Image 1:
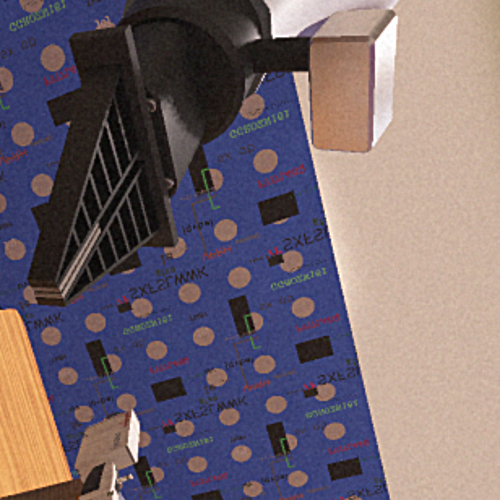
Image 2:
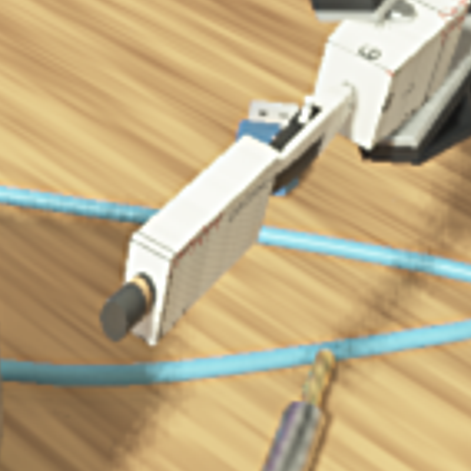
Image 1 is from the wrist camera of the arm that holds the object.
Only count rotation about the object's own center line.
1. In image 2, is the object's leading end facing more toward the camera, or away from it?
toward

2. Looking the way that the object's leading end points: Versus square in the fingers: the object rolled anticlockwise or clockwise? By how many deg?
anticlockwise, 27°

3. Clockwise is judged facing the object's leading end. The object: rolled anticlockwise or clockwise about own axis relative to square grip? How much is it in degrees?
clockwise, 27°

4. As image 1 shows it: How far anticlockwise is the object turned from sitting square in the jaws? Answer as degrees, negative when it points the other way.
+27

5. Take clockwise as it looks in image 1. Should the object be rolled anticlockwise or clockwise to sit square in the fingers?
clockwise
